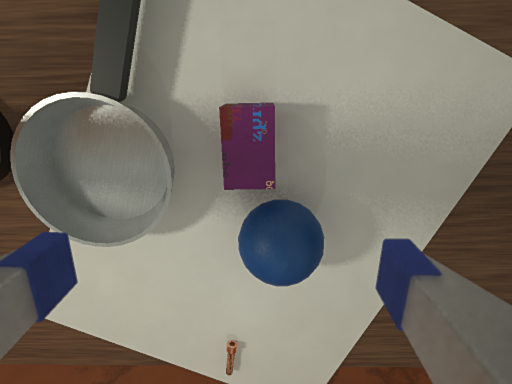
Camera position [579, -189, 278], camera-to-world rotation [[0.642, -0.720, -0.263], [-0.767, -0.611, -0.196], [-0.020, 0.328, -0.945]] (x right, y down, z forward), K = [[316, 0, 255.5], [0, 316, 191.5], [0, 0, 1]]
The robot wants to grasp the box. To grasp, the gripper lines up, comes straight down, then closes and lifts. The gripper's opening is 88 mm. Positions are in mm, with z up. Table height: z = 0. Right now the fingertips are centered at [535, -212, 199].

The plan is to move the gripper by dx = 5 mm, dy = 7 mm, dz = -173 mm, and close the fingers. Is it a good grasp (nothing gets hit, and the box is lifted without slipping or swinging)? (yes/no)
yes
